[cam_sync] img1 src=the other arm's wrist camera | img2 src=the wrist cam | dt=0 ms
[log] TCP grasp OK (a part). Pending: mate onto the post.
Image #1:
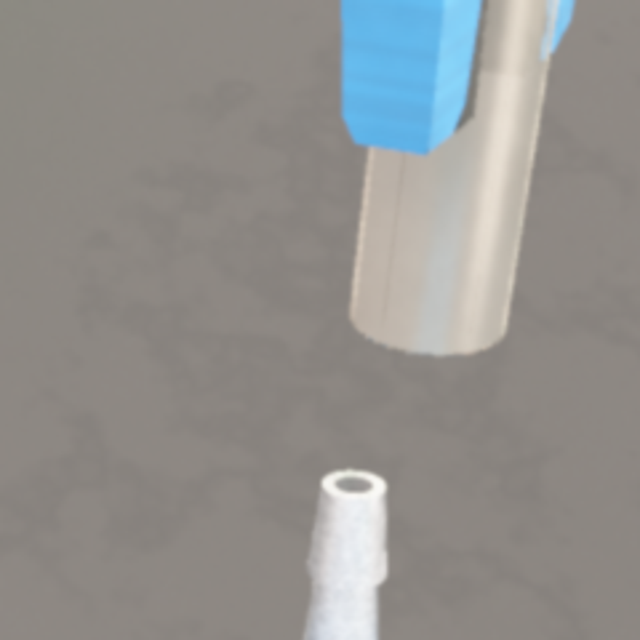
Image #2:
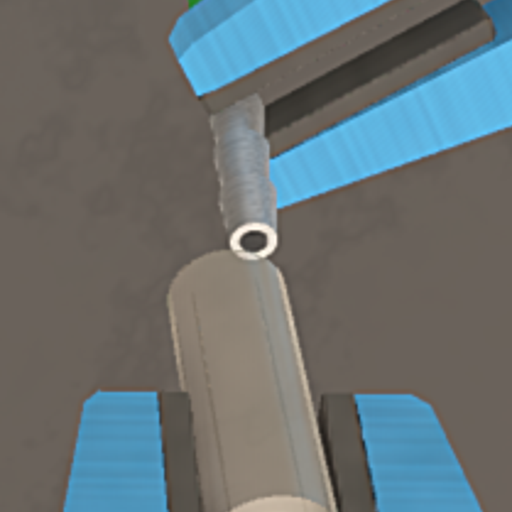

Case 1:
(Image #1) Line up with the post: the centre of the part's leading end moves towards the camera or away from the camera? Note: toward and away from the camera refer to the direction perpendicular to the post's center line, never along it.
towards
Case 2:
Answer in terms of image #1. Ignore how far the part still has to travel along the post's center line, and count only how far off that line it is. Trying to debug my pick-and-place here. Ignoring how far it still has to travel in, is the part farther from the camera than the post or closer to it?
Farther
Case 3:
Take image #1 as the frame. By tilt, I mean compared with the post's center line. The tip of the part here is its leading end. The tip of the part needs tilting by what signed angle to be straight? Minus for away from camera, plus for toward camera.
+2.8°
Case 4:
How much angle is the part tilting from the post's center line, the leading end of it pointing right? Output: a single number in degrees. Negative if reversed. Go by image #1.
-2.0
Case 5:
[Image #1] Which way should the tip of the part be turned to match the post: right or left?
Right
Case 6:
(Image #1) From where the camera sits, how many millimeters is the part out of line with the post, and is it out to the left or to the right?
3.4 mm, to the right
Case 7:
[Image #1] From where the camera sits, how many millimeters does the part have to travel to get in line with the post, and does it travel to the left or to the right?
3.4 mm, to the left
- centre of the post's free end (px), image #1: (353, 484)
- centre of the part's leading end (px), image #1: (426, 325)
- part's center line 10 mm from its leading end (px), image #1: (449, 162)
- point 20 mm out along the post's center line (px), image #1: (380, 163)
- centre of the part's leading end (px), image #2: (226, 294)
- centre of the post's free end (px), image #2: (253, 241)
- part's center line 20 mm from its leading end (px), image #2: (259, 470)
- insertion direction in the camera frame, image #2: [0.01, -0.70, 0.72]
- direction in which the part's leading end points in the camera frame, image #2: [-0.03, -0.66, 0.75]
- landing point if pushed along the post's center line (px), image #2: (216, 216)
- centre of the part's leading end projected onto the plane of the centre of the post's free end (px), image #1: (412, 472)
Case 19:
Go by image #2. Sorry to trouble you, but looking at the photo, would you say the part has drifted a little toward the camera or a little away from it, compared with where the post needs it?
toward
